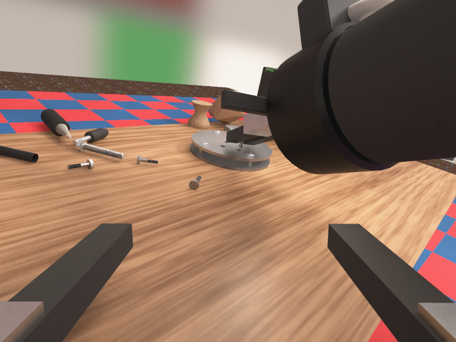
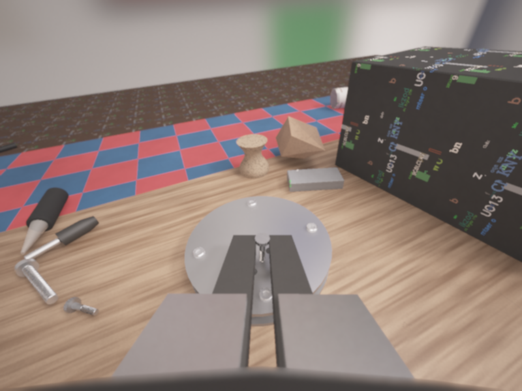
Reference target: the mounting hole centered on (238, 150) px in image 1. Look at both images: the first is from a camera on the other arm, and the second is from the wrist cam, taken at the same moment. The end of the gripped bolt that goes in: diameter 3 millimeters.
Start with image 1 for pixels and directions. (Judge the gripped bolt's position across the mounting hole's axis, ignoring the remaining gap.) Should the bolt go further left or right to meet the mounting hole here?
left
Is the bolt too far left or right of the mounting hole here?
right
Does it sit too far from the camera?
Yes.
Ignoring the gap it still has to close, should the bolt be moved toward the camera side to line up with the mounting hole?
Yes
